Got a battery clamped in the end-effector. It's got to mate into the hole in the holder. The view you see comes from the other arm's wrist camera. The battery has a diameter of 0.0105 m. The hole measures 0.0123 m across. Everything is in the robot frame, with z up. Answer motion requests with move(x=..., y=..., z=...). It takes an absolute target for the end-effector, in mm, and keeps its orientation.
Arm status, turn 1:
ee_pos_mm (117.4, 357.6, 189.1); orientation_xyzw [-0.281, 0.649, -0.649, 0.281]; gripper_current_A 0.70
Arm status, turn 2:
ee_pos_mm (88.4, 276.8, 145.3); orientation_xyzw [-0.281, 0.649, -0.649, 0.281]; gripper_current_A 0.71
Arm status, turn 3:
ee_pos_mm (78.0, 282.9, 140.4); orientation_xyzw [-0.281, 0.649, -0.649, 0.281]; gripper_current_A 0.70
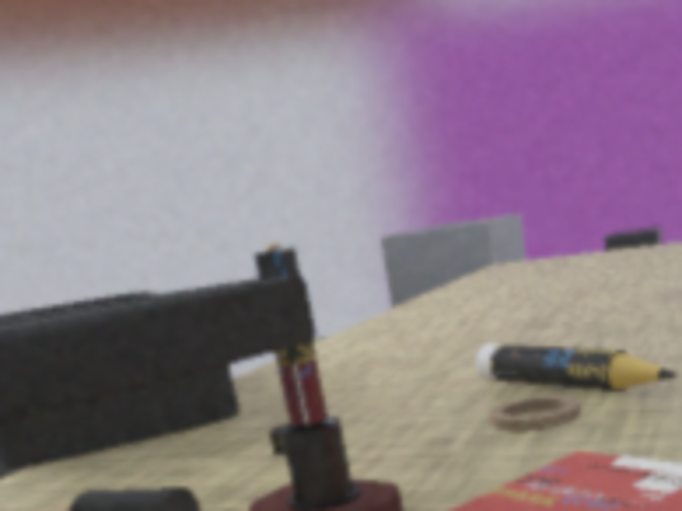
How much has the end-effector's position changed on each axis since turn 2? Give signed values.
(-10.4, 6.1, -4.9)
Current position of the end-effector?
(78.0, 282.9, 140.4)
